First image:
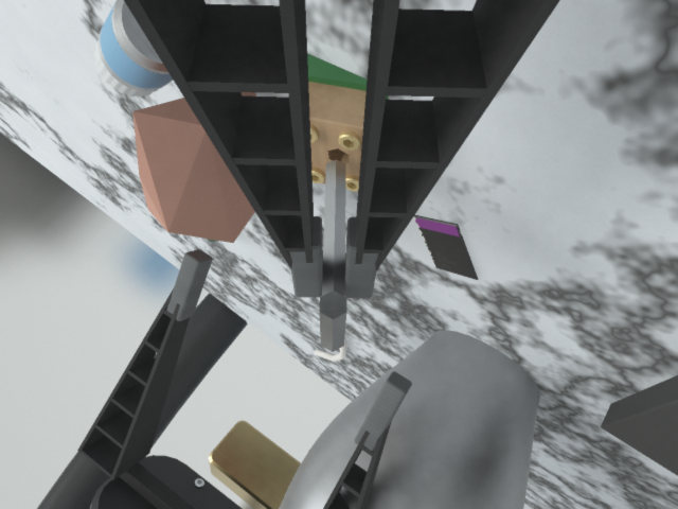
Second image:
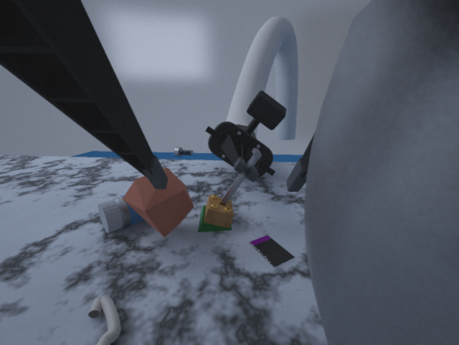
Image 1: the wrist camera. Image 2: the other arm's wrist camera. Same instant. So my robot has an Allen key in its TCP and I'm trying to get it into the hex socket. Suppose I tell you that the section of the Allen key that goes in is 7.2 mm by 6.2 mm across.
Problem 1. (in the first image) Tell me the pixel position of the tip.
(336, 166)
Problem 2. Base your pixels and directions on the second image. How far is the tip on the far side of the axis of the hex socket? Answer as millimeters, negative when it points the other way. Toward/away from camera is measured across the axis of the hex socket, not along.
-1
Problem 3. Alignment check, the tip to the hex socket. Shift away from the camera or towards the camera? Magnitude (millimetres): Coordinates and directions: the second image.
1 mm away
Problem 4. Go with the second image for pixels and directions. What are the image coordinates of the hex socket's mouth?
(223, 204)
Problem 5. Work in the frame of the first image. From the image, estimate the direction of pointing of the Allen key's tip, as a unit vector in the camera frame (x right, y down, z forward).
[0.01, -0.87, 0.49]
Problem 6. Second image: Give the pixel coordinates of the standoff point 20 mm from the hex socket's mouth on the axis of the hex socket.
(228, 185)
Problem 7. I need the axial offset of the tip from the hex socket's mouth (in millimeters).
3
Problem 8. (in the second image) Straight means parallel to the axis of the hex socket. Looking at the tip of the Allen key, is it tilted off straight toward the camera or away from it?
Toward
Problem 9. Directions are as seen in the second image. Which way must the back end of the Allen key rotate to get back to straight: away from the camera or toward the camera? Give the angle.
Toward the camera, 2.9°
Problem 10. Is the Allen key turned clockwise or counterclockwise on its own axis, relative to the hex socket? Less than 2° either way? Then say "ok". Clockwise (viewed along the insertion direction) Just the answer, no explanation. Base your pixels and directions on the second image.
Clockwise
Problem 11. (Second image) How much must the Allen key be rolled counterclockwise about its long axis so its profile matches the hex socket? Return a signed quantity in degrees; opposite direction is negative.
5.1
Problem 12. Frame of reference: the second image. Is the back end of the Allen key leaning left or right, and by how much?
Right, 16.4°
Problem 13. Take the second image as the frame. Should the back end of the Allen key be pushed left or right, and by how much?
Left, 16.4°
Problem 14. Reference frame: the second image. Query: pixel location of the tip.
(223, 201)
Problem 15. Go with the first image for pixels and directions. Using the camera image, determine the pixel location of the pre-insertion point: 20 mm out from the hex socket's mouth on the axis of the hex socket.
(318, 207)
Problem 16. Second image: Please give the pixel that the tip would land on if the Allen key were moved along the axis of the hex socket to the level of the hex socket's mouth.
(222, 204)
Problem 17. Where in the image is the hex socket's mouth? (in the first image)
(338, 156)
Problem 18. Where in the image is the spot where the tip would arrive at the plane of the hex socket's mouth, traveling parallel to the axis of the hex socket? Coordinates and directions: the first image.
(338, 159)
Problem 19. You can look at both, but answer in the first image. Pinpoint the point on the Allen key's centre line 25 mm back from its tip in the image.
(334, 233)
